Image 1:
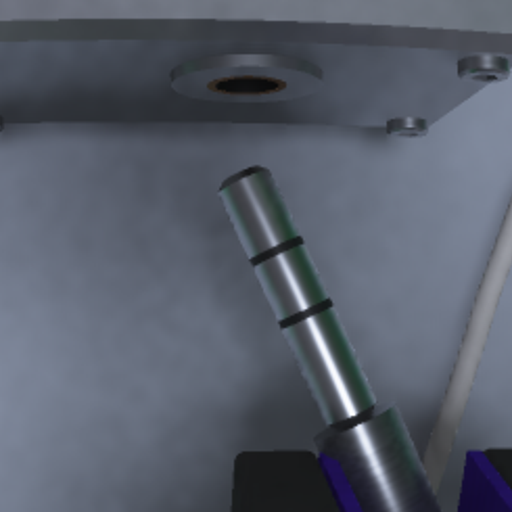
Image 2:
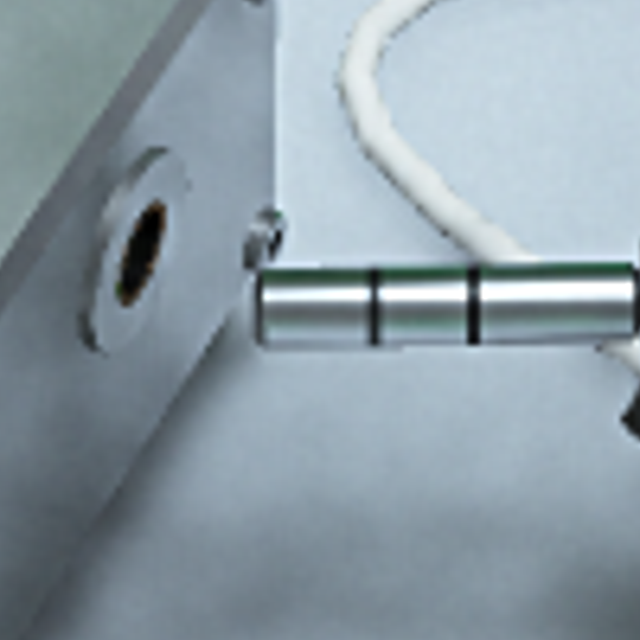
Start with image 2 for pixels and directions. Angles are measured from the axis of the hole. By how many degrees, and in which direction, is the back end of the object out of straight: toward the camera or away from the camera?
15°, away from the camera
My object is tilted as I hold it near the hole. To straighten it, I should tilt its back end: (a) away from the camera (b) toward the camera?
b
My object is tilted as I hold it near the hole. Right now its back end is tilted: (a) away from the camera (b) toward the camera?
a
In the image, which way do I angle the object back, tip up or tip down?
Tip up
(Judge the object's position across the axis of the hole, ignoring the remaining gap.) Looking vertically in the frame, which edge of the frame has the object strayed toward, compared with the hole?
The bottom edge
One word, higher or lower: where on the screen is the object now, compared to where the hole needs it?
lower
